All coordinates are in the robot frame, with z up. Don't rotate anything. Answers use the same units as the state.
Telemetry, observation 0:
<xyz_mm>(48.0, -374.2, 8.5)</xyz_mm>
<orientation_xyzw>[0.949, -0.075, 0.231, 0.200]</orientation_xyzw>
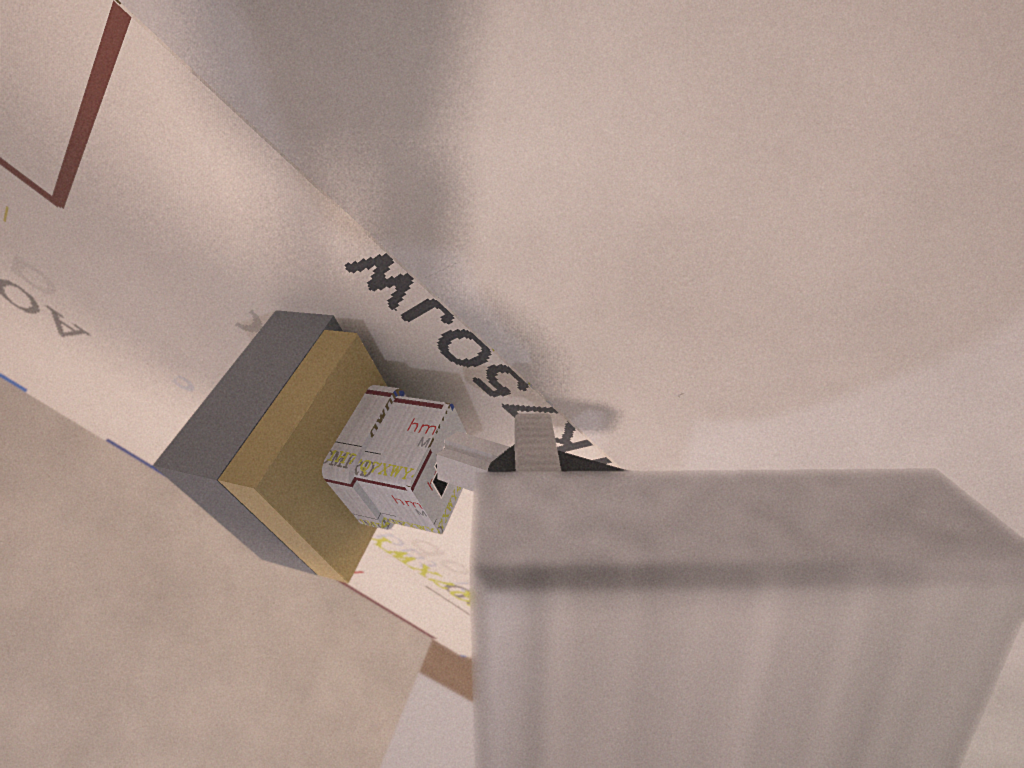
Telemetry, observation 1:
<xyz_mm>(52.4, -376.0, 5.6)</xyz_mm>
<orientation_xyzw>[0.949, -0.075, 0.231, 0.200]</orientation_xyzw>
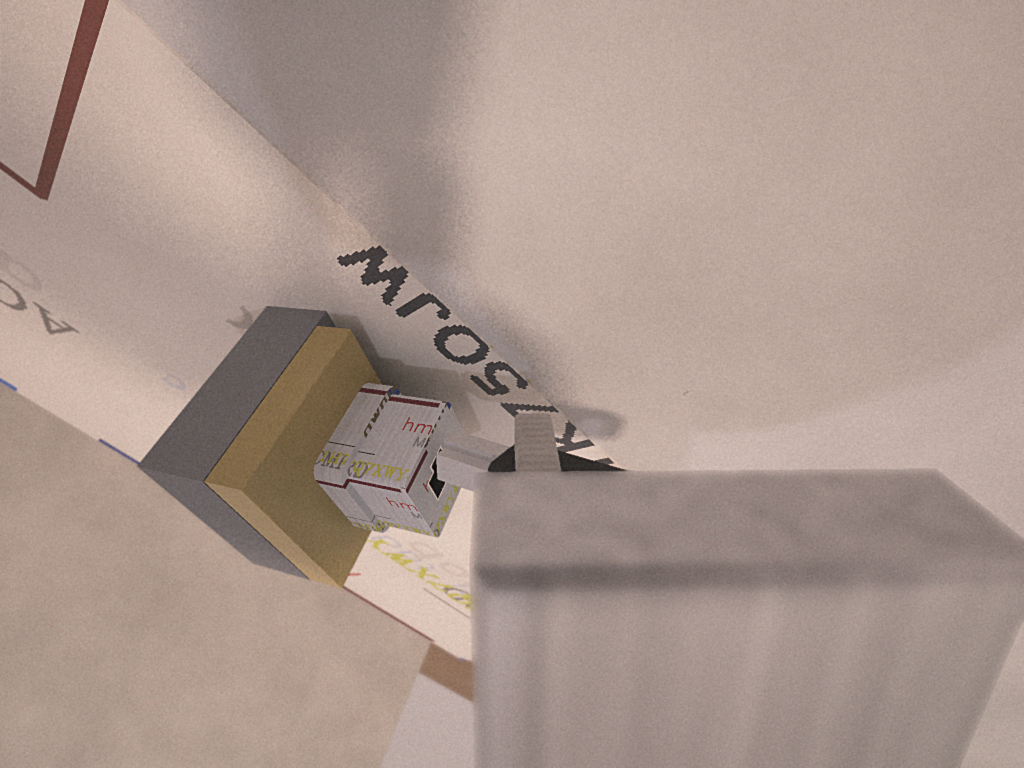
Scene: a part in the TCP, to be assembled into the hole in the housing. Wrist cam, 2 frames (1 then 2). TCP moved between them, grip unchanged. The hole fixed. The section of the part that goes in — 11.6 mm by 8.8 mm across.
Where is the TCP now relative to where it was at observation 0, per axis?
(4.4, -1.8, -2.9)
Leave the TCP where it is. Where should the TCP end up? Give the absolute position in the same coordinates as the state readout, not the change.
(52.4, -376.0, 5.6)
